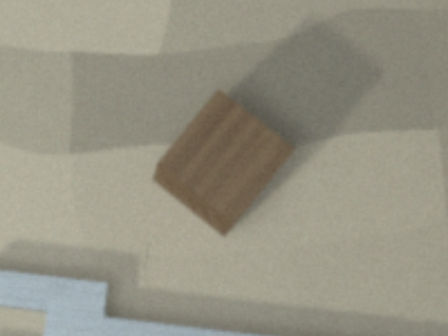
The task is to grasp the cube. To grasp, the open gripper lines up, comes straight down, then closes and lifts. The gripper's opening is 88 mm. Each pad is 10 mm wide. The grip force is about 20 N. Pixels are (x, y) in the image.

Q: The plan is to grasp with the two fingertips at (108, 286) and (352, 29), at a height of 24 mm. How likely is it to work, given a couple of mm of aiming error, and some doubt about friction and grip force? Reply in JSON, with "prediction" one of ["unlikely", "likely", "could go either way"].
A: {"prediction": "could go either way"}
